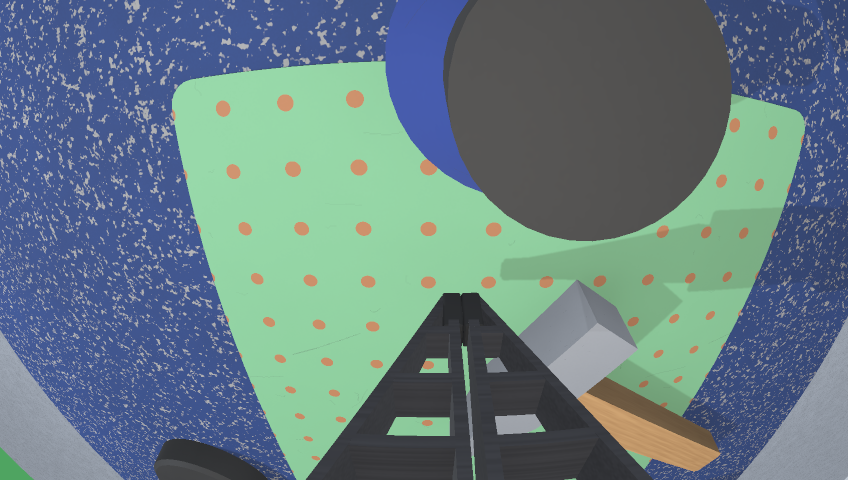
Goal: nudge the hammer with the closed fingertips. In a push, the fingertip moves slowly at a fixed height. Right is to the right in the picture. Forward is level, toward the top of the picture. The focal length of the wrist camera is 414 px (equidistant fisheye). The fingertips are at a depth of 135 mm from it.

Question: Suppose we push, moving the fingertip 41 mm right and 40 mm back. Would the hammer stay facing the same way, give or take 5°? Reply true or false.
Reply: false

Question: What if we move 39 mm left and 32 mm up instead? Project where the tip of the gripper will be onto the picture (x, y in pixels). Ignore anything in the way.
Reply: [322, 372]

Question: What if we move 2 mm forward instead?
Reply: [460, 298]

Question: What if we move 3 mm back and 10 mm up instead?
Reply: [461, 330]
